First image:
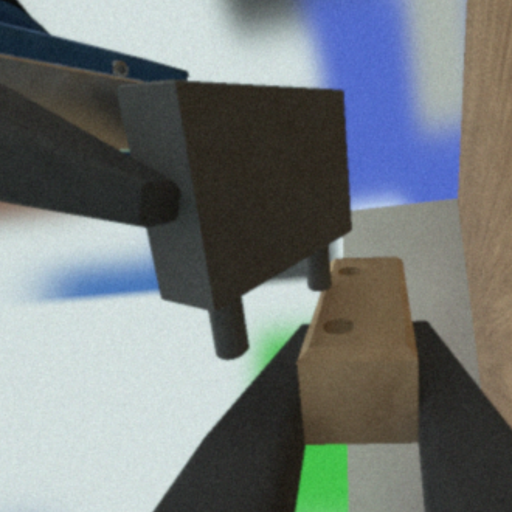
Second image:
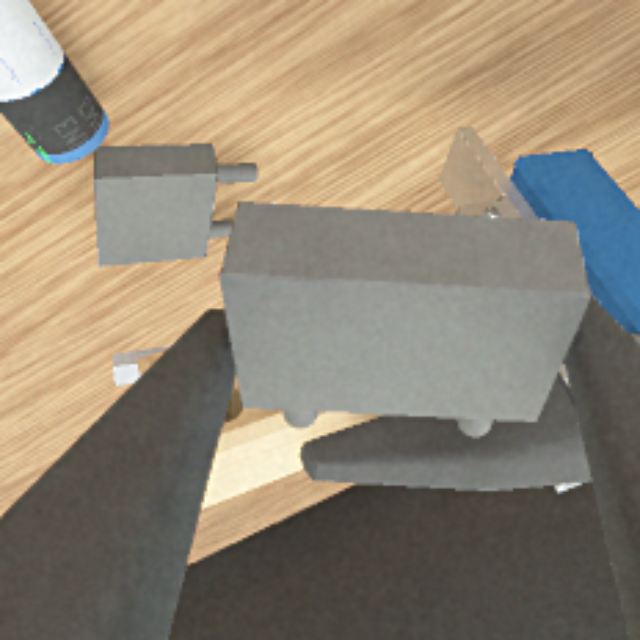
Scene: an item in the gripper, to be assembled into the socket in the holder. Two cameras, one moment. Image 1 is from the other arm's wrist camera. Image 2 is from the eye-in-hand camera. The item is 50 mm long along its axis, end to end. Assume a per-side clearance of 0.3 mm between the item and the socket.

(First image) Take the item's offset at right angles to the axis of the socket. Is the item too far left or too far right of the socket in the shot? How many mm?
Left, 15.3 mm

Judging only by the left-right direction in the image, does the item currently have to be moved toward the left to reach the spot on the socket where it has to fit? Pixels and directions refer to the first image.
No

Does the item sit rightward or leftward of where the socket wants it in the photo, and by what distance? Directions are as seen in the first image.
Leftward, 15.3 mm

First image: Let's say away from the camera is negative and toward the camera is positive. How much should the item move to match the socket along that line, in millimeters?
-8.1 mm

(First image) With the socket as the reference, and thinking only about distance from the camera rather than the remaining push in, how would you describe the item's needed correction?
Further from the camera

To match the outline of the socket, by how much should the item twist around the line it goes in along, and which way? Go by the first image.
Anticlockwise, 24.4°.

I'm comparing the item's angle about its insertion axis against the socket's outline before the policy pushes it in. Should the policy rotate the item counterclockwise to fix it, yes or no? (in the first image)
Yes.
